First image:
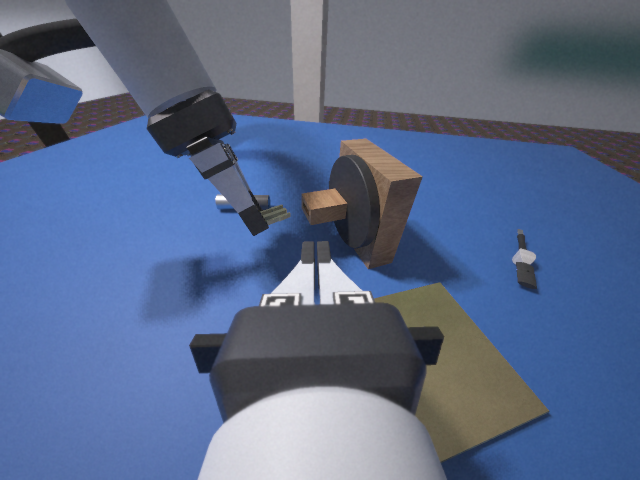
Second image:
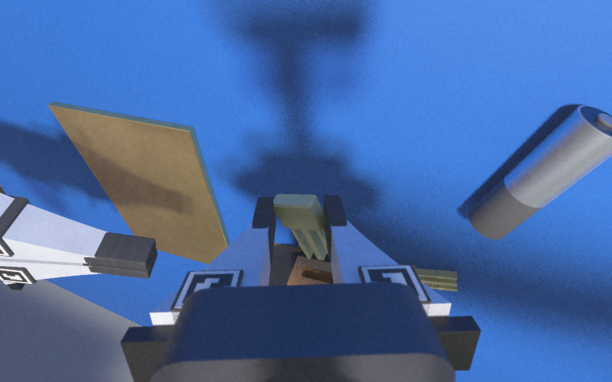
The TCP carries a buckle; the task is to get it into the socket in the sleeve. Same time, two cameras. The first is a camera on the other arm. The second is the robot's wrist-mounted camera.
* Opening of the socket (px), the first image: (306, 209)
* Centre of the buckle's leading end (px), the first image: (286, 210)
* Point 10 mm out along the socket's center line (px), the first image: (297, 210)
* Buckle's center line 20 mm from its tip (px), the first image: (269, 216)
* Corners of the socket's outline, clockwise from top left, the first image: (303, 201), (309, 211), (308, 217), (303, 206)
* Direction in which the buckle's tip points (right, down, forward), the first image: [0.80, -0.37, 0.48]
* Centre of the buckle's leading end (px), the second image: (322, 256)
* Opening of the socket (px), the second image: (318, 275)
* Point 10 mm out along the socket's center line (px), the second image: (317, 265)
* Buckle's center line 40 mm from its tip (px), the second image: (295, 205)
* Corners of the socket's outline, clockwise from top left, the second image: (304, 266), (336, 273), (334, 284), (300, 276)
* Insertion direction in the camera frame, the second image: [0.08, 0.70, 0.71]
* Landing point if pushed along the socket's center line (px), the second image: (324, 276)
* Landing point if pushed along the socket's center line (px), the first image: (305, 207)
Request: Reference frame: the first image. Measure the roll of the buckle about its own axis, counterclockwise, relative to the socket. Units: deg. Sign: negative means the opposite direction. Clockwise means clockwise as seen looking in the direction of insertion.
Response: -6
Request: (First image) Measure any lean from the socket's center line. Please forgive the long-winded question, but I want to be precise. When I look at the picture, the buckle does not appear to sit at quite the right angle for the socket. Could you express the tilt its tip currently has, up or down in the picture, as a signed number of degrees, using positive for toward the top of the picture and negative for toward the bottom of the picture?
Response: +9°
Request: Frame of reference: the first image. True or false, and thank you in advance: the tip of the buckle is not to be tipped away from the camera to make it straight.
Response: True
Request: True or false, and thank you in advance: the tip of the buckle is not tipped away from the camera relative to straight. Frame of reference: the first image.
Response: False
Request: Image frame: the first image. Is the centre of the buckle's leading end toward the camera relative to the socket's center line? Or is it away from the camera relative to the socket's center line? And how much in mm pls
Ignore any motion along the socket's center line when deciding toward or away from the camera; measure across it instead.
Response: Away, 2.8 mm
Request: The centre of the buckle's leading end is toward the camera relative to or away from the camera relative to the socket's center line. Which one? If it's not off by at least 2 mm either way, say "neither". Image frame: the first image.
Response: Away
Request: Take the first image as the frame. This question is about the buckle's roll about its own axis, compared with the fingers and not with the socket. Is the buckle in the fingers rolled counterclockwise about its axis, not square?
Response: No
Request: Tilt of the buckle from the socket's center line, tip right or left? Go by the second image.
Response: Right
